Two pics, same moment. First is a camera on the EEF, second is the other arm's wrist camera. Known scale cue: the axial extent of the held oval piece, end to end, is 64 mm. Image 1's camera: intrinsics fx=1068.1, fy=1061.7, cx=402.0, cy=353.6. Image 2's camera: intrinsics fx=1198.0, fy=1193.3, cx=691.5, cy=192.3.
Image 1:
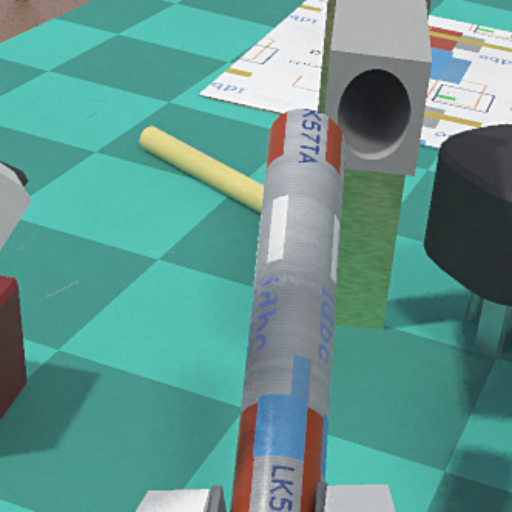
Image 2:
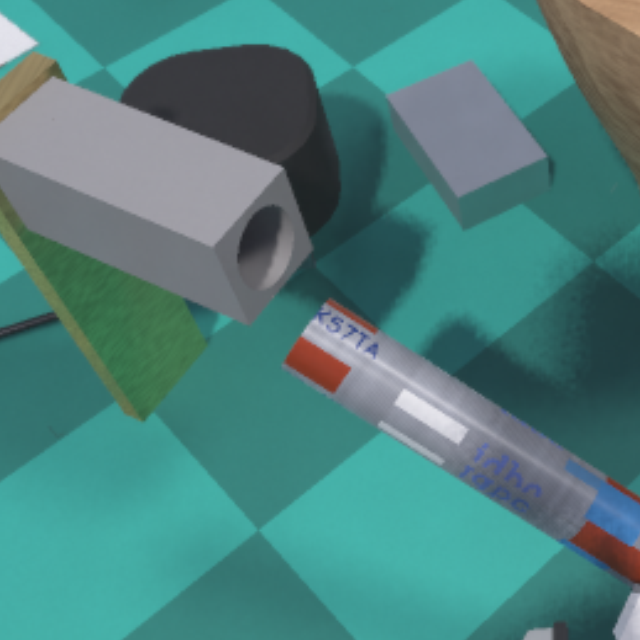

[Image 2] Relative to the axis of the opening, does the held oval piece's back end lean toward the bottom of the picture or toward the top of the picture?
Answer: Down
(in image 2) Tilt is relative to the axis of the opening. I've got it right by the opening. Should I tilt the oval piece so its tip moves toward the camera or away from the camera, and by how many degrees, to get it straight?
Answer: Tip away from the camera, 25°
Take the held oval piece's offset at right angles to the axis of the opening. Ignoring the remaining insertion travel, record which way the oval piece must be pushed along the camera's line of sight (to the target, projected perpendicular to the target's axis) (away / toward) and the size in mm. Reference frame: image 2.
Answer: Away, 4.1 mm
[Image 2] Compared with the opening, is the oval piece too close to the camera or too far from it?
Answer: Too close
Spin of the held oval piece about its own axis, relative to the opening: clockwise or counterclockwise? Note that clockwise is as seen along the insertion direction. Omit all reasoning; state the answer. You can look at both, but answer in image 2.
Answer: Counterclockwise
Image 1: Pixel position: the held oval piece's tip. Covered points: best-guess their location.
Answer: [307, 142]
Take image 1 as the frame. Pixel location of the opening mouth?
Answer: [374, 115]
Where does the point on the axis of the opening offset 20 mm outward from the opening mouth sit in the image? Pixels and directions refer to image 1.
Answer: [372, 176]
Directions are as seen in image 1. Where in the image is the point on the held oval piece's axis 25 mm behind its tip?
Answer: [294, 302]
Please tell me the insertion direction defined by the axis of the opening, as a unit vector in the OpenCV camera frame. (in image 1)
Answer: [-0.01, -0.58, 0.81]
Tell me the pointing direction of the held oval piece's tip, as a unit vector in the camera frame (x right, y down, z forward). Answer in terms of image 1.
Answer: [0.02, -0.88, 0.47]
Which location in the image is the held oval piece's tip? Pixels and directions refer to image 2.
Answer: [305, 333]
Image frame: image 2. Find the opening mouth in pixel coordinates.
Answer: [266, 248]
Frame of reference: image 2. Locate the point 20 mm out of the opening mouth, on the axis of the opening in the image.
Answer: [396, 302]
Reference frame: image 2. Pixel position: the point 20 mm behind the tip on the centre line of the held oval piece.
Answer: [441, 419]
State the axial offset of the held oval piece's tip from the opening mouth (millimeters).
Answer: 12.7 mm
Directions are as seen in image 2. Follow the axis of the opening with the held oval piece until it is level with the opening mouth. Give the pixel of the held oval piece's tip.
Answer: [222, 297]
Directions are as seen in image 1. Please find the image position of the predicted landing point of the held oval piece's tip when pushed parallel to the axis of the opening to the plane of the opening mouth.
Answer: [312, 105]
